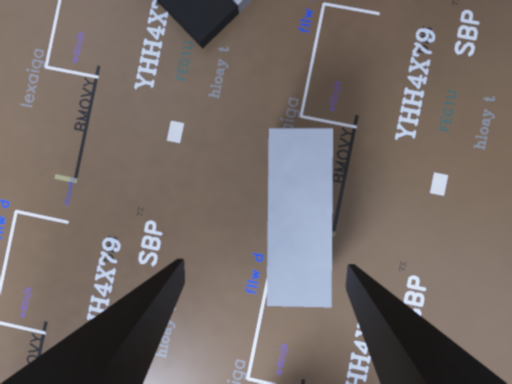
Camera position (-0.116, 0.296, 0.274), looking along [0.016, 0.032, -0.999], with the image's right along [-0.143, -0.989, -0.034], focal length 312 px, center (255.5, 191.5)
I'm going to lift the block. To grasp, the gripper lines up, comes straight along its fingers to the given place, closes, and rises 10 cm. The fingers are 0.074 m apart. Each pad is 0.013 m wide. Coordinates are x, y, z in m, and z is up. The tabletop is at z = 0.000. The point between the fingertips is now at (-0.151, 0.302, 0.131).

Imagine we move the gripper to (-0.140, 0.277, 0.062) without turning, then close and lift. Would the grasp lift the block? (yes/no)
no

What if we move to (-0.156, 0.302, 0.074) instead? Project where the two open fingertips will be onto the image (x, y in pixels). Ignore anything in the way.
(208, 255) and (324, 259)

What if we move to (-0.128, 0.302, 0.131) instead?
(177, 220) and (338, 224)

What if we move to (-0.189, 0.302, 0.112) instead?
(204, 334) and (347, 339)

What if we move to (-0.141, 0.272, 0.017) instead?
(254, 220) and (345, 222)

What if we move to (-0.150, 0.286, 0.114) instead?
(222, 255) and (367, 259)

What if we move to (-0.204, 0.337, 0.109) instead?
(143, 368) and (283, 374)

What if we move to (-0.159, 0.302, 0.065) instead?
(212, 258) and (322, 262)
